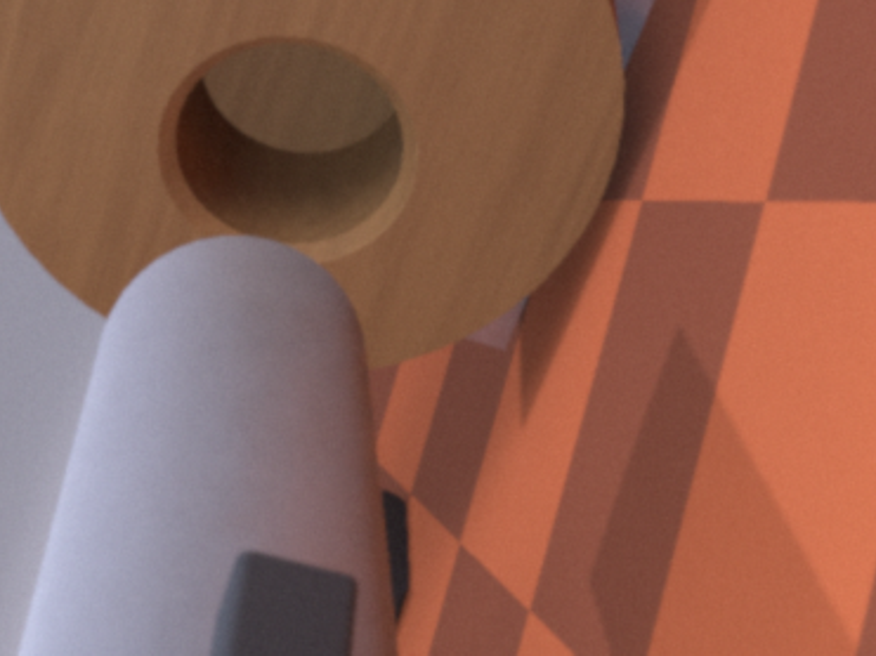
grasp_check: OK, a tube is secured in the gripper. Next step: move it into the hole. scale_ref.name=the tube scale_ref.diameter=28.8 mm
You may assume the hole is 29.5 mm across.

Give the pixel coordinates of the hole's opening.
[288, 153]

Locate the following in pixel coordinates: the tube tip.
[233, 366]

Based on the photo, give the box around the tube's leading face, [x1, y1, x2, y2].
[98, 236, 365, 494]

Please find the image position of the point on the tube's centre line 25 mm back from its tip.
[226, 459]

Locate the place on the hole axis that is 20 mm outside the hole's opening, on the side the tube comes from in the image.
[271, 239]

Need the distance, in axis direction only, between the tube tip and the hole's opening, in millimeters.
44

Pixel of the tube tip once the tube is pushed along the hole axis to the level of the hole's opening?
[274, 156]

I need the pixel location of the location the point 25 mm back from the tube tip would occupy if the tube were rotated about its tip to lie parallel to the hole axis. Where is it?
[201, 523]

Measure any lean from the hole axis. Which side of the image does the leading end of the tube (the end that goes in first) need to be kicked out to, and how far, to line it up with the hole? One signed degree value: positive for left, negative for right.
-2.6°

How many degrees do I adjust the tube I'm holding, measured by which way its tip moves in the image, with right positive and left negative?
2.6°

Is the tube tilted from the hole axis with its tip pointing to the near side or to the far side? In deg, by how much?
16.4 deg to the far side

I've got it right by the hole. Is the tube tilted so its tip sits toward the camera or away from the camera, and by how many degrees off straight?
Tip away from the camera, 16.4°

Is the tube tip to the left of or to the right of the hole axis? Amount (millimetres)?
2 mm left
